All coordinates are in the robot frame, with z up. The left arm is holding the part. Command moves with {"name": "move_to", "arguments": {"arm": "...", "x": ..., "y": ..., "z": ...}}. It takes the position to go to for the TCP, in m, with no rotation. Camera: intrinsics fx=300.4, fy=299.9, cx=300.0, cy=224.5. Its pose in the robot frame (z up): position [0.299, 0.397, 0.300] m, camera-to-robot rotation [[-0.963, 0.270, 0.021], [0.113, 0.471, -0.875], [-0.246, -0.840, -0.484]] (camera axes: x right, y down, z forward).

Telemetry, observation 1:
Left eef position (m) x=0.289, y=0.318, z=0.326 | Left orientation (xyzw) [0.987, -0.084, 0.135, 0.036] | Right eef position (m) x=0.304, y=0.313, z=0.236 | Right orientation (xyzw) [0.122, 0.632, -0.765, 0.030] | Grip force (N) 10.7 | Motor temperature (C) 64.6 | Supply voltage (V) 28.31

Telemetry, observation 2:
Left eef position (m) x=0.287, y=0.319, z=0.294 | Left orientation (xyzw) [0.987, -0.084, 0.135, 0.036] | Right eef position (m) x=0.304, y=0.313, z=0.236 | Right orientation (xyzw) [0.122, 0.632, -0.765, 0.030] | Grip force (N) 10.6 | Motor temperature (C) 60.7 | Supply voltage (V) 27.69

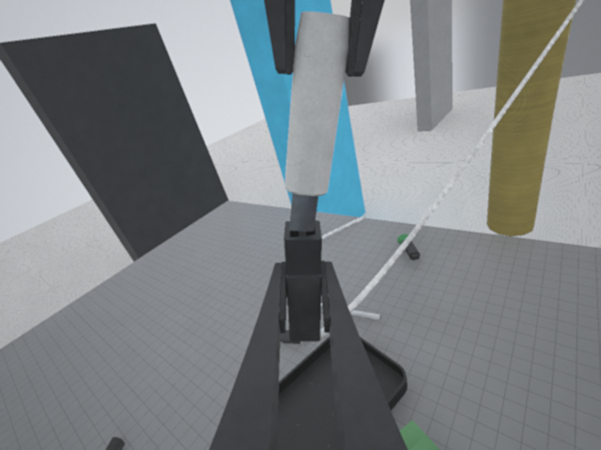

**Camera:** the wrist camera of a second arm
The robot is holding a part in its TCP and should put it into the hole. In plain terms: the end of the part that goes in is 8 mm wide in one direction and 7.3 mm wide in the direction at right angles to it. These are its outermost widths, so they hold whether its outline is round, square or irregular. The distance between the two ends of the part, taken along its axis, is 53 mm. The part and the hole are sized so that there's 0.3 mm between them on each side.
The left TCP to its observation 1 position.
{"name": "move_to", "arguments": {"arm": "left", "x": 0.289, "y": 0.318, "z": 0.326}}
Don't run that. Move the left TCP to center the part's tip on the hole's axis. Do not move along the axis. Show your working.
Now at x=0.287, y=0.319, z=0.294
Move by x=0.000, y=-0.002, z=0.000
x: 0.287 + 0.000 = 0.287
y: 0.319 - 0.002 = 0.317
z: 0.294 + 0.000 = 0.294
Answer: {"name": "move_to", "arguments": {"arm": "left", "x": 0.287, "y": 0.317, "z": 0.294}}
